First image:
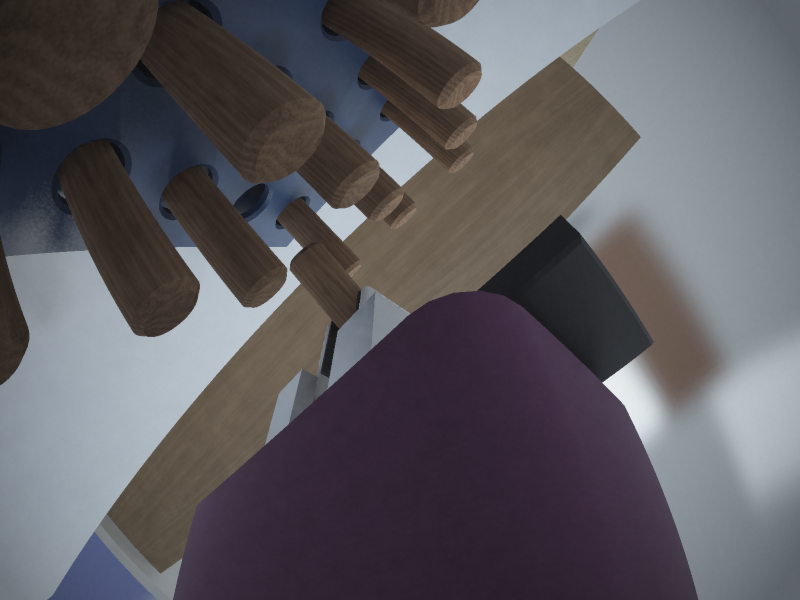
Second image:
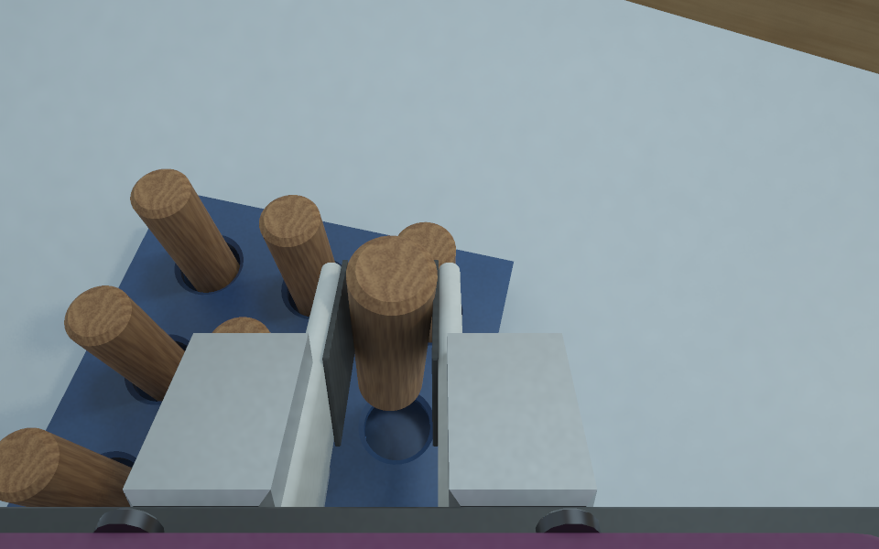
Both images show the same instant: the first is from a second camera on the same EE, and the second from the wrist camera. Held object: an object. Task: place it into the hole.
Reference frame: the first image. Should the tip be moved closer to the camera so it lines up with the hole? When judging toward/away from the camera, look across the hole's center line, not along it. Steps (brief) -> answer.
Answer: The first image: tip at [303, 253], hole at [251, 204]
The second image: tip at [390, 381], hole at [396, 425]
Let g be the gap along the axis, d the offset away from the first image's camera, and s the offset to the right in the first image
s ≈ 1.5 mm
In the first image it looks 19.9 mm out along the axis: 0.87 g + 0.49 d = 19.9
In the second image it looks 0.7 mm across the axis (right is positive): 0.74 d - 0.67 s = 0.7
Solving: g = 21.6 mm, d = 2.3 mm
Answer: Yes

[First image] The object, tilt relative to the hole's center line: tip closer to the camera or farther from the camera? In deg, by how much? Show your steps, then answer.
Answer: If it were straight, the object would be seen about 72° from end-on
It's seen about 76° from end-on
Its tail end leans 76 - 72 = 4° farther from the camera, so its tip points closer to the camera
Answer: Closer, 4°

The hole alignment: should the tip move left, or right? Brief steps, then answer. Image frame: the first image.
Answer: Tip at [303, 253], hole at [251, 204]
Gap along the axis ≈ 21.5 mm
Pushed straight in, it lands at [258, 203]
Its miss has a component of 5.2 px right
Scale that way ≈ 3.4 px/mm
Offset = 5.2 / 3.4 = 1.5 mm
Answer: Left

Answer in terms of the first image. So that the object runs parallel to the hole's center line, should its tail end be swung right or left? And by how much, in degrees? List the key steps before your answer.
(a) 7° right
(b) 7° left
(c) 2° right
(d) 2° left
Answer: Tip at [303, 253]
20 mm back along its center line: [349, 307]
If it were straight, that would be at [350, 305]
The difference has a component of 2.8 px left
At about 3.66 px/mm, that's 2.8 / 3.66 = 0.8 mm
Its tail end leans asin(0.8 / 20) = 2° that way, so its tip points right
Answer: c
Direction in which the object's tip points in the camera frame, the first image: [-0.65, -0.76, -0.04]
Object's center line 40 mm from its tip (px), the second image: [391, 277]
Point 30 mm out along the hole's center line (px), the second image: [386, 382]
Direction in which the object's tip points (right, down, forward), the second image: [-0.07, 0.48, 0.87]
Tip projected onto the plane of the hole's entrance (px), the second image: [397, 412]

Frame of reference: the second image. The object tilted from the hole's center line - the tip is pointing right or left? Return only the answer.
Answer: Left
